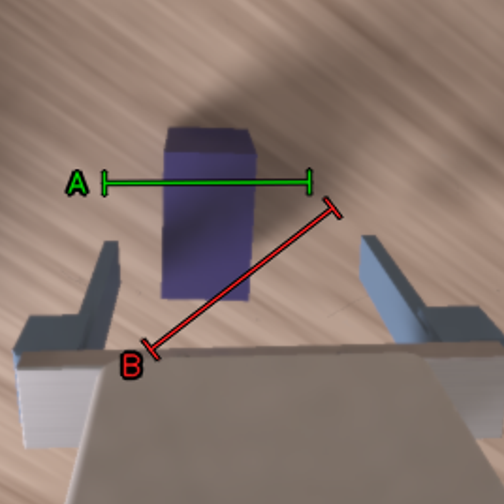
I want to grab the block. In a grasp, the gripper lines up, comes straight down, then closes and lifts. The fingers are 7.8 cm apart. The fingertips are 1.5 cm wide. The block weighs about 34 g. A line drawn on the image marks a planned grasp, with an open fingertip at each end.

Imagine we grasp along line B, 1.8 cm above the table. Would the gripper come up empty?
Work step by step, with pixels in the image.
Open fingertips: (150, 349) and (332, 208)
Way in: clear.
The fingers overlap it by 1.1 cm from their tips.
They meet a corner or a slope.
That's too steep for friction to hold.
Answer: Yes
